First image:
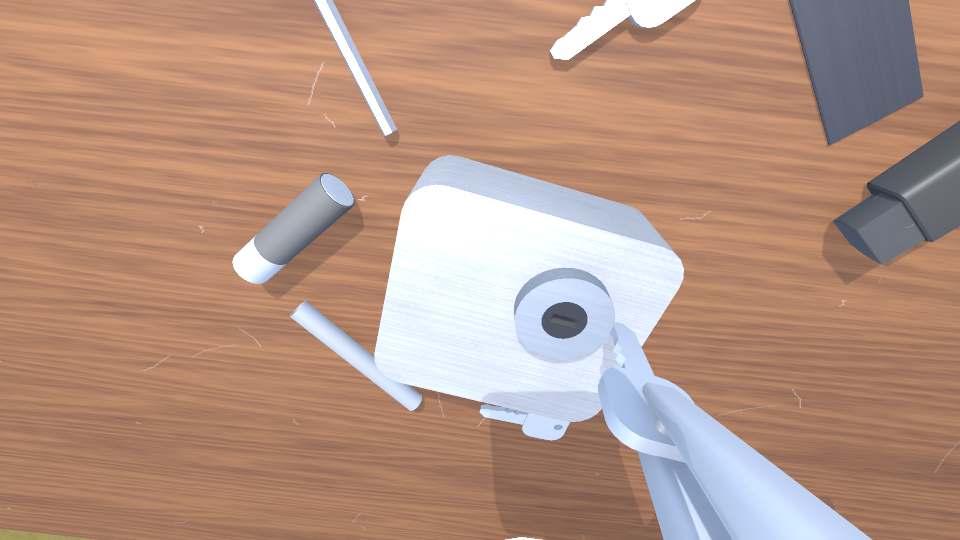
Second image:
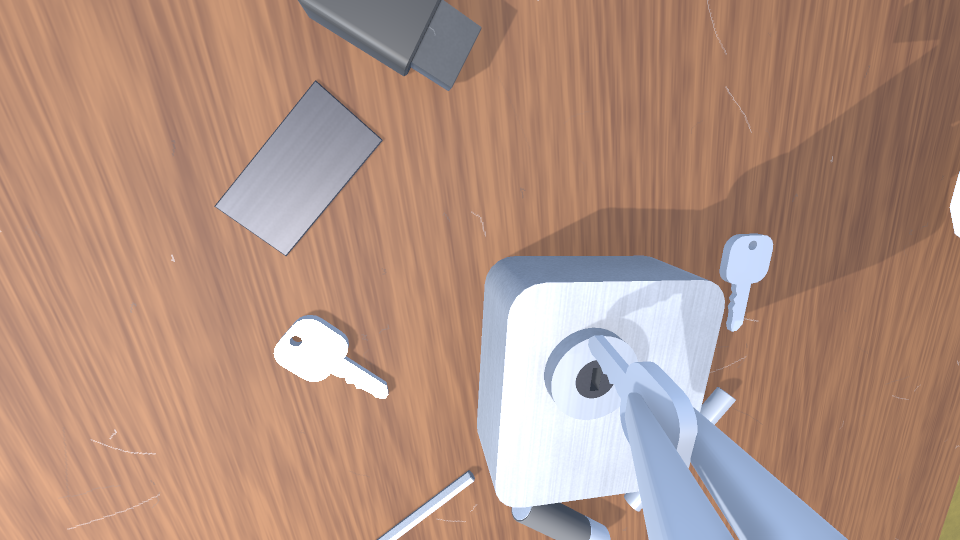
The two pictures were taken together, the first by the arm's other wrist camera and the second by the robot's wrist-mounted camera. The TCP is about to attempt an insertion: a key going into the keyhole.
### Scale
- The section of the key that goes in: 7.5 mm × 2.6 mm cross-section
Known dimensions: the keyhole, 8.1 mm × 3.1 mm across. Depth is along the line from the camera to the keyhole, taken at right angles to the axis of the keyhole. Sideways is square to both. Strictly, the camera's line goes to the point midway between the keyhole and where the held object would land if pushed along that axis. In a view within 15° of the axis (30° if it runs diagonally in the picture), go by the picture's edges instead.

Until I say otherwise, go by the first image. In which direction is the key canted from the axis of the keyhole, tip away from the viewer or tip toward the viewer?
Away
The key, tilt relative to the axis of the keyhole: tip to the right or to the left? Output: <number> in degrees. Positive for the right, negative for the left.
1
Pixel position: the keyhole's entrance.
(564,320)
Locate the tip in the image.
(617,326)
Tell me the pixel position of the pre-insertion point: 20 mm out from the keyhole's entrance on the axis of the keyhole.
(575,369)
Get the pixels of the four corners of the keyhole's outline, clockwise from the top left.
(553,313), (579,320), (575,328), (549,321)
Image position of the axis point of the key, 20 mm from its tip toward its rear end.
(635,372)
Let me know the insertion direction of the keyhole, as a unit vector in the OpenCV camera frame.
[0.05, -0.50, 0.87]
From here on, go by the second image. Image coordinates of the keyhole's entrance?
(595,379)
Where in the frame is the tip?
(592,341)
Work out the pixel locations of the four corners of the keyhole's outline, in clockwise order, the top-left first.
(592,367), (602,367), (598,390), (589,391)
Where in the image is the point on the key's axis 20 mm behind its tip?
(625,383)
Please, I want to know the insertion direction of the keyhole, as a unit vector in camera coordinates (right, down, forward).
[-0.20, -0.28, 0.94]
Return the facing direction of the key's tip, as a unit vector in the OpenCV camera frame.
[-0.13, -0.34, 0.93]
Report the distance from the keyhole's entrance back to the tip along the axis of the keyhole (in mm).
2
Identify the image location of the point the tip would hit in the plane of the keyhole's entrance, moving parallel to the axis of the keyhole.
(588,338)
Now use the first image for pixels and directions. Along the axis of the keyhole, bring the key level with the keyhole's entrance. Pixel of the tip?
(615,321)
